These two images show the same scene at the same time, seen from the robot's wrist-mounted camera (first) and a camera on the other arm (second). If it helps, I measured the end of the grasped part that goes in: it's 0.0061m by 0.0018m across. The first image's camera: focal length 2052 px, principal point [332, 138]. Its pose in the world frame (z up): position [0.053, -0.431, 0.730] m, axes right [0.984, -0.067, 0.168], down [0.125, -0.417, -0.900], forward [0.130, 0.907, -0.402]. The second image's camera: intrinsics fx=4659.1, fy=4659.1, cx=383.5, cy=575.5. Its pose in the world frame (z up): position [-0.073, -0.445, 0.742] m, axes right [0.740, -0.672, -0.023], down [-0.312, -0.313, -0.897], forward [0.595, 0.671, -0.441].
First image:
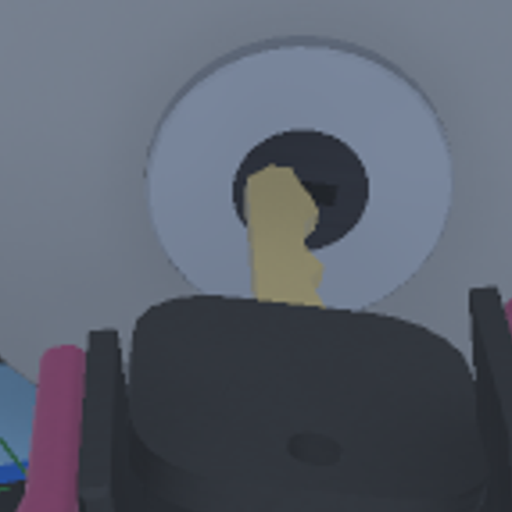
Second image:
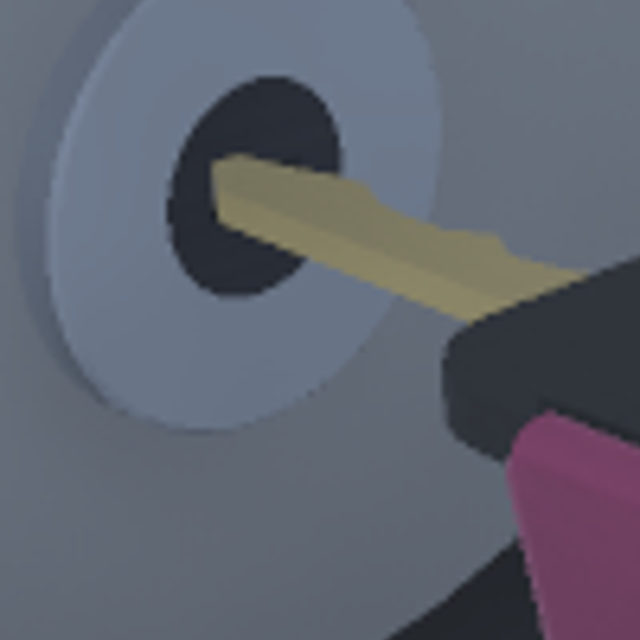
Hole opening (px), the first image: [300, 191]
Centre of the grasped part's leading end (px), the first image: [279, 176]
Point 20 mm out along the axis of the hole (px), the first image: [314, 301]
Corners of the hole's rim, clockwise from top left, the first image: [267, 176], [338, 185], [334, 206], [263, 197]
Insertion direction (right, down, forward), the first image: [-0.07, -0.42, 0.91]
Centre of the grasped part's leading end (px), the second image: [225, 176]
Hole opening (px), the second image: [255, 187]
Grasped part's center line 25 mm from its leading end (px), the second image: [560, 305]
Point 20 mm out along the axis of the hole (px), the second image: [517, 291]
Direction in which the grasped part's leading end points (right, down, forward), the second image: [-0.67, -0.31, 0.67]
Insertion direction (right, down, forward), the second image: [-0.67, -0.31, 0.67]
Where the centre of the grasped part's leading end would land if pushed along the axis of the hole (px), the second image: [223, 175]
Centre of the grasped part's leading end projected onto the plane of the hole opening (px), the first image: [279, 175]

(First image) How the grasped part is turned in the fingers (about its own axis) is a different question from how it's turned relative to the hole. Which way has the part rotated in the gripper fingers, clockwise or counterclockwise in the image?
Clockwise

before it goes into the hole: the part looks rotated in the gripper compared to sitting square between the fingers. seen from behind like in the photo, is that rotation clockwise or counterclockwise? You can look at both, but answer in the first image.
clockwise

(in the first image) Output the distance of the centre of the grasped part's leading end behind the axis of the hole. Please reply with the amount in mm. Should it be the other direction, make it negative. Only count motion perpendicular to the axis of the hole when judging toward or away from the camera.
-1.8

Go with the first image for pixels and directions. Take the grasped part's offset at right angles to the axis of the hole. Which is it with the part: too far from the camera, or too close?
Too close to the camera, 1.8 mm.

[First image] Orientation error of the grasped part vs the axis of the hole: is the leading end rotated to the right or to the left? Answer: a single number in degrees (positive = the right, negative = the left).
0

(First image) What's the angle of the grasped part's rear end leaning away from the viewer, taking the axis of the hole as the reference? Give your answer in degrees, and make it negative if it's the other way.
0

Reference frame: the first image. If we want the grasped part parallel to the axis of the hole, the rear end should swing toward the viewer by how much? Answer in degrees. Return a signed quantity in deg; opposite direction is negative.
0
